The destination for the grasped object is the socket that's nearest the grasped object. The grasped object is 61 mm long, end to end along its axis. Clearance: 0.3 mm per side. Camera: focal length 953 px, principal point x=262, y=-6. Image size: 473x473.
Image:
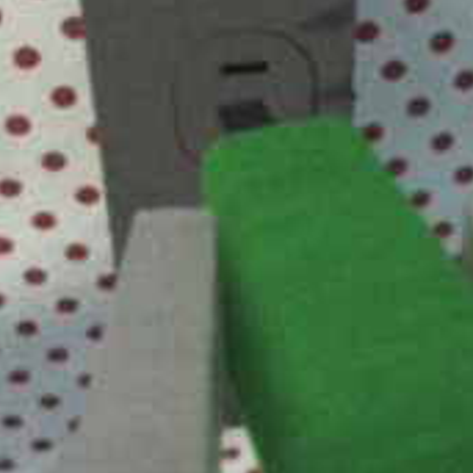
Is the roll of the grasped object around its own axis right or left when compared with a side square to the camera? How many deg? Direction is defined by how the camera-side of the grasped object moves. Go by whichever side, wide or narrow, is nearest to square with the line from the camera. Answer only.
right, 19°
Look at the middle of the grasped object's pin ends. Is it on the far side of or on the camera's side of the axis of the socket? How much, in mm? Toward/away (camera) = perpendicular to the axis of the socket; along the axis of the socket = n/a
camera's side, 1.7 mm
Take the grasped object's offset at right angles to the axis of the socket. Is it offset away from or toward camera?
Toward
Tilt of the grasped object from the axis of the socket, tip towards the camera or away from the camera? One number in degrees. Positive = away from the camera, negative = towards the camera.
+4
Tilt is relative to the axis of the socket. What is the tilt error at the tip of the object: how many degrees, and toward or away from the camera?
4° away from the camera
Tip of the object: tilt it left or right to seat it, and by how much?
Right by 10°
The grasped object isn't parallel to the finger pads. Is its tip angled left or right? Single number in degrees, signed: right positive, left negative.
-15
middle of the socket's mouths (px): x=245, y=105
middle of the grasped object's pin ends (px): x=240, y=148
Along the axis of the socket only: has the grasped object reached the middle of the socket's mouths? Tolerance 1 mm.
no
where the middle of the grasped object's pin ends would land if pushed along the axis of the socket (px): x=232, y=98
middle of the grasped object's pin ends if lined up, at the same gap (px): x=254, y=156
